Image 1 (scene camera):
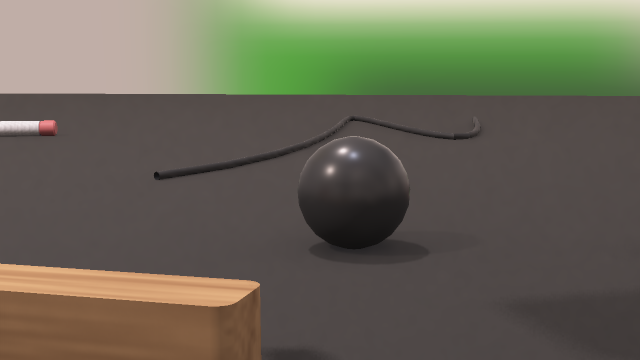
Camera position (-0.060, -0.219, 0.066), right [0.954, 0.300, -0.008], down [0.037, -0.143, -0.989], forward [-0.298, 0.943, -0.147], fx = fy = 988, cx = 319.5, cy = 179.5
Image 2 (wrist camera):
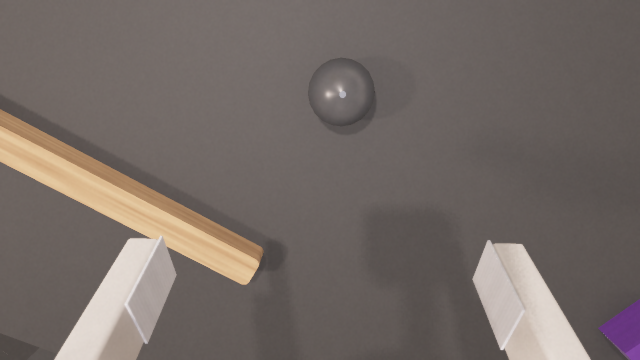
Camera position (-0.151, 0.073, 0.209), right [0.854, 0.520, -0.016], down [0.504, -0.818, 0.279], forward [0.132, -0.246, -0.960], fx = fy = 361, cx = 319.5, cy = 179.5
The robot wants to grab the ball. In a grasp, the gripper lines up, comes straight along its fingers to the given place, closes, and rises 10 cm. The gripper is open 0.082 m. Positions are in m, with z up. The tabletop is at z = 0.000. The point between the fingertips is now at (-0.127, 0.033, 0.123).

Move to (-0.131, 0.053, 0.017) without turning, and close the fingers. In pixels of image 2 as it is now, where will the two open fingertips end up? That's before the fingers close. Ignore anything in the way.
(263, 127) and (417, 129)

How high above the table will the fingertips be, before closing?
0.017 m

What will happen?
It slips out as the fingers close.

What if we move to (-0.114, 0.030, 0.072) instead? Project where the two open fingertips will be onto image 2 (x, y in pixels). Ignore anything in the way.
(249, 216) and (450, 219)
